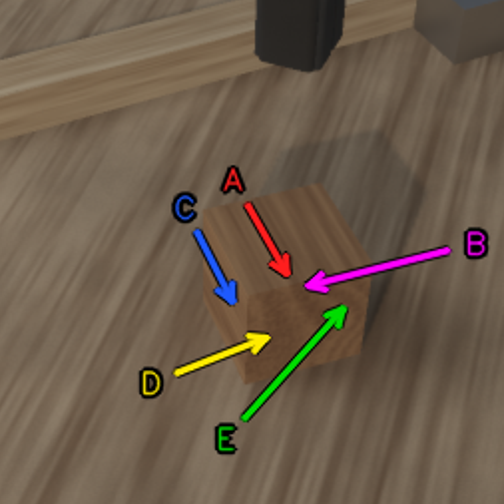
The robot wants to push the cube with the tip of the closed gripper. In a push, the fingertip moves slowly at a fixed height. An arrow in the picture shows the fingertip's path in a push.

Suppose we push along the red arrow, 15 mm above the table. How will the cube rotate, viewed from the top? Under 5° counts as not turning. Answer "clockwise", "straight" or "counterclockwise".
clockwise
